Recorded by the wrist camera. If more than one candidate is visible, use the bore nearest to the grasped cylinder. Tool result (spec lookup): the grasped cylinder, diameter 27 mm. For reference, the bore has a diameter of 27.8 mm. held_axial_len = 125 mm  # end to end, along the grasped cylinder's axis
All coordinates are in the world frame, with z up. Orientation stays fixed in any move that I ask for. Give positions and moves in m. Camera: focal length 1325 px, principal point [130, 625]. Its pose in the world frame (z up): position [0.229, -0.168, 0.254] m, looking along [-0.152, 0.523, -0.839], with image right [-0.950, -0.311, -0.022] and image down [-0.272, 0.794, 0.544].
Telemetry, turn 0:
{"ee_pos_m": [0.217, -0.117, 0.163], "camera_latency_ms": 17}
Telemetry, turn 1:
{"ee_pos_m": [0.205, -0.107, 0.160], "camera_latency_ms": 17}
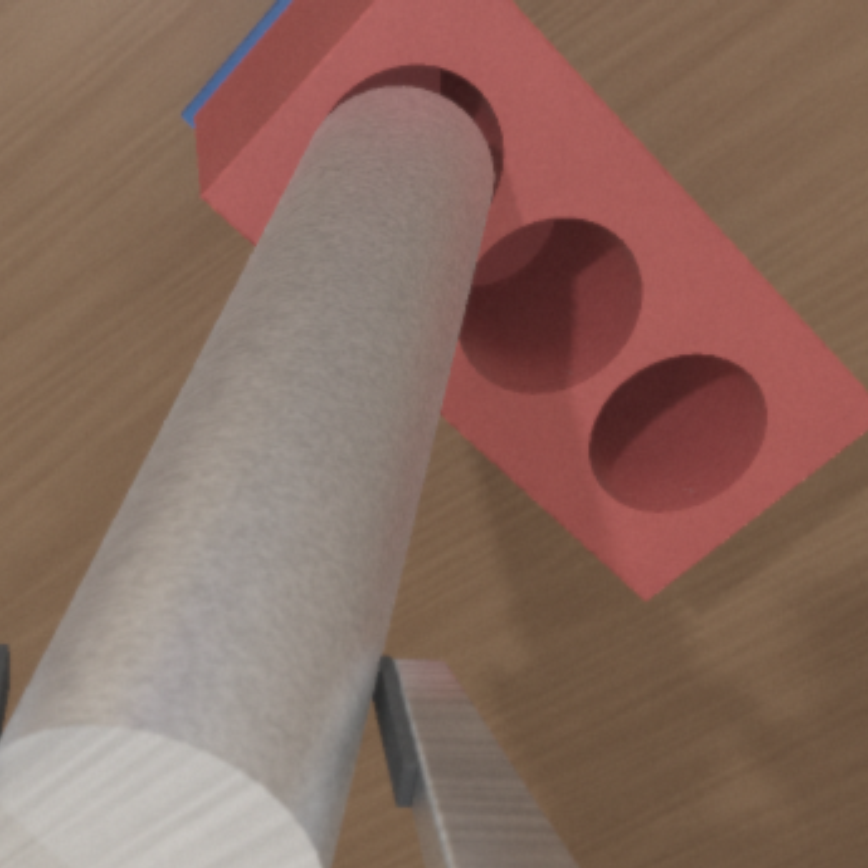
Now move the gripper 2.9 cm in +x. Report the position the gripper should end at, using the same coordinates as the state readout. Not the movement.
[0.234, -0.107, 0.160]
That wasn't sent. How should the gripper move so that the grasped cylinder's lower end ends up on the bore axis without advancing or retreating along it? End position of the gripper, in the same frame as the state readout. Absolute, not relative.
[0.203, -0.109, 0.160]
